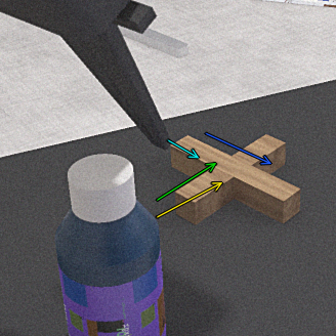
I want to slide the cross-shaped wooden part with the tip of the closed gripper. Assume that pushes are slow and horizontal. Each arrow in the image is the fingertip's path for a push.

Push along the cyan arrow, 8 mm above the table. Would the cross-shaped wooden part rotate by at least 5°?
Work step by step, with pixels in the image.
The push goes from [168, 140] to [197, 157].
In the image, it goes mostly right.
The center of mass is at [232, 177].
The push's line passes through the center of mass.
Pushing right, through the center of mass, slides it with almost no turn.
Answer: No
